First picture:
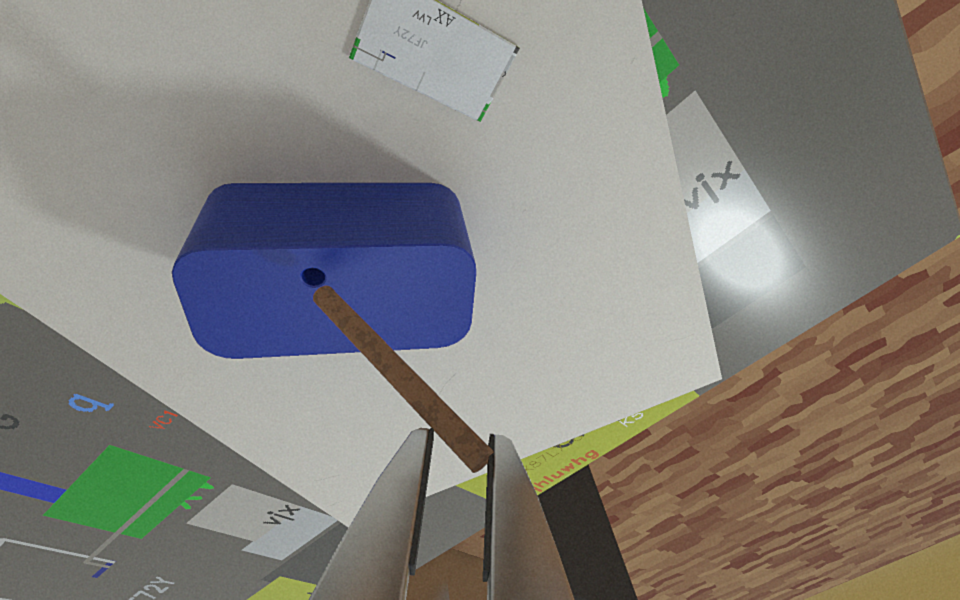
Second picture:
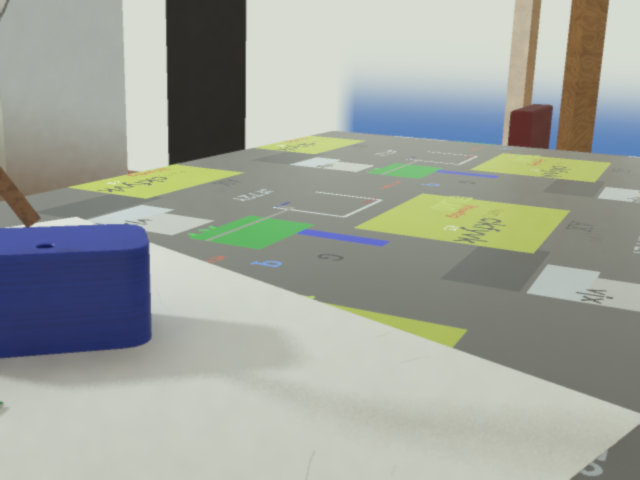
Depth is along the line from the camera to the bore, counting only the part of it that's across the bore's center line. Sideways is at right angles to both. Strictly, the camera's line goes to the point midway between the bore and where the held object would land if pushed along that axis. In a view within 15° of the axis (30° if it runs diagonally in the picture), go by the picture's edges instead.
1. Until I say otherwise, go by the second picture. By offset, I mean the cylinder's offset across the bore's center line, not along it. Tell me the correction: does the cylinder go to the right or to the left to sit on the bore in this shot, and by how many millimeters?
To the right, 3.9 millimeters
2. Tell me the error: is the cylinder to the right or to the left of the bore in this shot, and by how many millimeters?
To the left, 3.9 millimeters
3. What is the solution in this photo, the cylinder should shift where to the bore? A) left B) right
B
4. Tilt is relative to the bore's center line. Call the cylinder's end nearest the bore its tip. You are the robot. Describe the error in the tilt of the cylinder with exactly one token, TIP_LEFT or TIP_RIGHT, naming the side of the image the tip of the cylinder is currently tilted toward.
TIP_RIGHT
